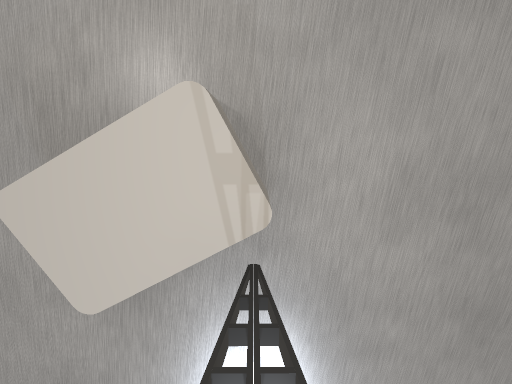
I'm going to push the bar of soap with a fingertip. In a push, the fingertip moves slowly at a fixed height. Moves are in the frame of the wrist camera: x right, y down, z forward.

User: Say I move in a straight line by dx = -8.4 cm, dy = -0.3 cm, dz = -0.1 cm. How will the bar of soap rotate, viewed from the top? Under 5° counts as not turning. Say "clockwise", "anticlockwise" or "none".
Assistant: clockwise

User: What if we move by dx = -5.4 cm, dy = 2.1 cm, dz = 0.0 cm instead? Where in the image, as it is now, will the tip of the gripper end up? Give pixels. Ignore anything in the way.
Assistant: [141, 312]
